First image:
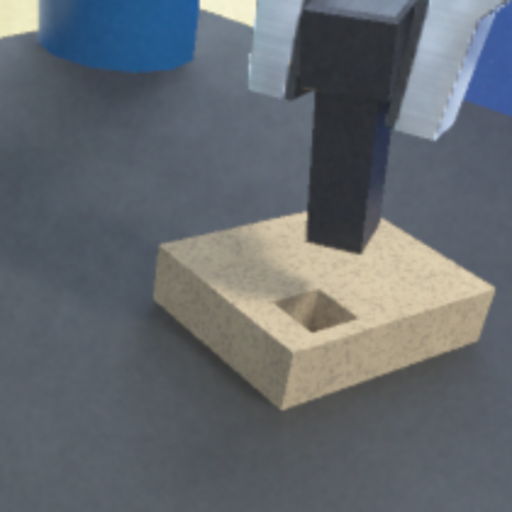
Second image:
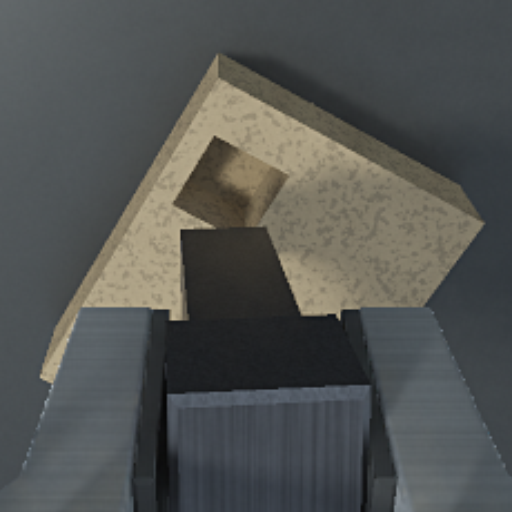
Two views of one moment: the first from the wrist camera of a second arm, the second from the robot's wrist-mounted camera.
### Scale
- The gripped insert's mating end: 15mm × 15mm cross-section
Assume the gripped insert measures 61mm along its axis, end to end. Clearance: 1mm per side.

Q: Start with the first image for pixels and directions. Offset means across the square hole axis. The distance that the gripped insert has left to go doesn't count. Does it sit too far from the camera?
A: Yes.
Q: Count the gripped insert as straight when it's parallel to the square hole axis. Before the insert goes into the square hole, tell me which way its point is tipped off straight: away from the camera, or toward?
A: Away
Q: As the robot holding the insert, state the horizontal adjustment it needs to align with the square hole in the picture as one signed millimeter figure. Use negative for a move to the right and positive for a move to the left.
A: +3 mm
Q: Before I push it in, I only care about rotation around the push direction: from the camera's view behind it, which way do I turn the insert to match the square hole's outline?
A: Clockwise
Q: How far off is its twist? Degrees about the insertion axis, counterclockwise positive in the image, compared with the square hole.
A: +30
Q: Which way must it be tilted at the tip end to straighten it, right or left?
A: left
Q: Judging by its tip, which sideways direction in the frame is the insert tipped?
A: Right
